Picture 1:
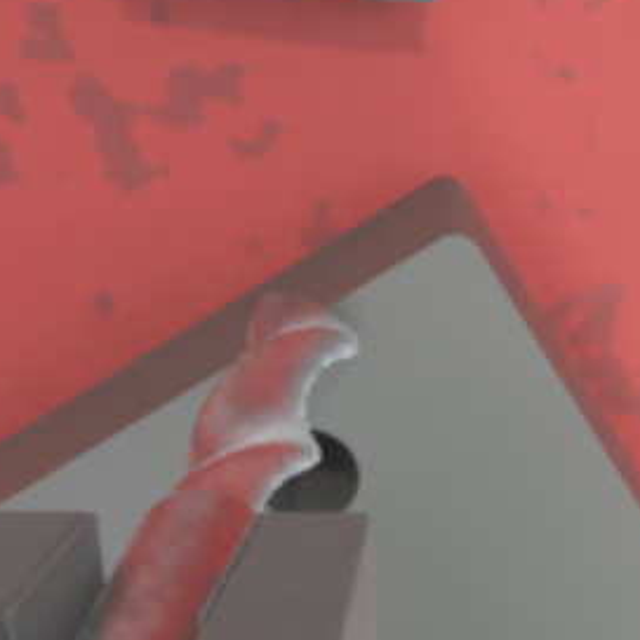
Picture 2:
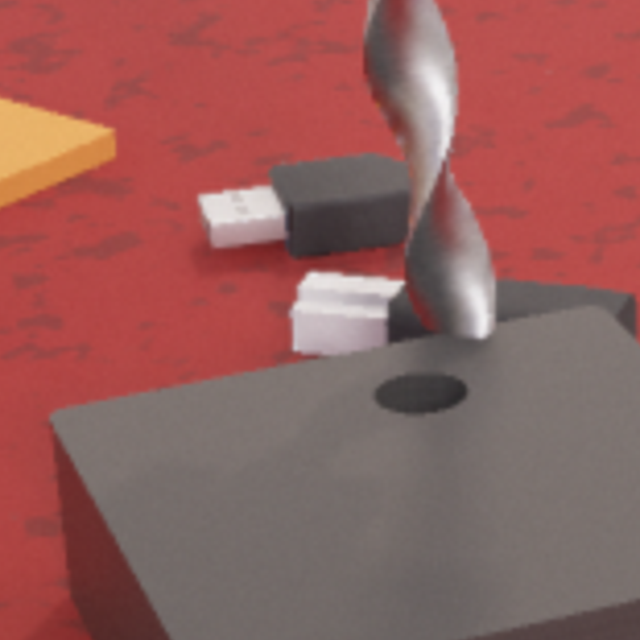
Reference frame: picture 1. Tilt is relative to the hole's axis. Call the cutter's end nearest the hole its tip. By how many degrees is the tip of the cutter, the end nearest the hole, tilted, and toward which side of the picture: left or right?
7° to the right

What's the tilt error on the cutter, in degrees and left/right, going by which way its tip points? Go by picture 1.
7° right

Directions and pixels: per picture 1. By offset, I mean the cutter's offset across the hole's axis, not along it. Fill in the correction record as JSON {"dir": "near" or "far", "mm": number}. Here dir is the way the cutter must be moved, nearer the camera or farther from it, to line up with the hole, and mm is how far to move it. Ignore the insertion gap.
{"dir": "far", "mm": 18}
